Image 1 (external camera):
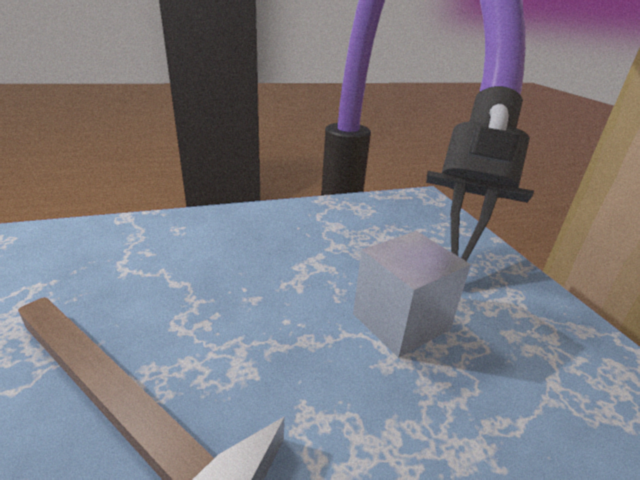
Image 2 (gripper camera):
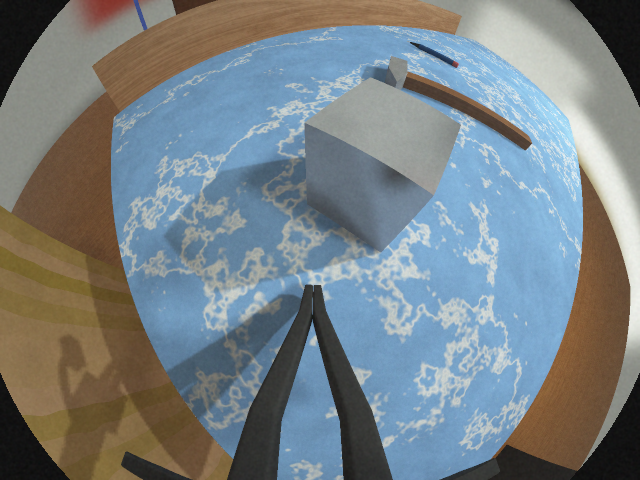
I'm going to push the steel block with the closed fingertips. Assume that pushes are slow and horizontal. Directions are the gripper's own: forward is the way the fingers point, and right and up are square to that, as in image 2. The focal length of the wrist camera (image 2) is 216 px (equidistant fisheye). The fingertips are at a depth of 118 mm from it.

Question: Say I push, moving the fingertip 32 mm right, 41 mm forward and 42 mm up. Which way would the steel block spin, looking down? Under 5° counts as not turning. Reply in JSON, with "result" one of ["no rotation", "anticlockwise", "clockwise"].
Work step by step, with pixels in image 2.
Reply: The push goes from (313, 291) to (363, 201).
In image 2, it goes mostly up.
The center of mass is at (379, 164). Projected to the push's height, it's at (369, 189).
The push's line passes through the center of mass.
Pushing up, through the center of mass, slides it with almost no turn.
Answer: {"result": "no rotation"}

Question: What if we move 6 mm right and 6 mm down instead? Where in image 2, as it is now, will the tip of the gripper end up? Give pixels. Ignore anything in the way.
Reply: (323, 300)

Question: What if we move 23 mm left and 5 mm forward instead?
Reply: (273, 284)
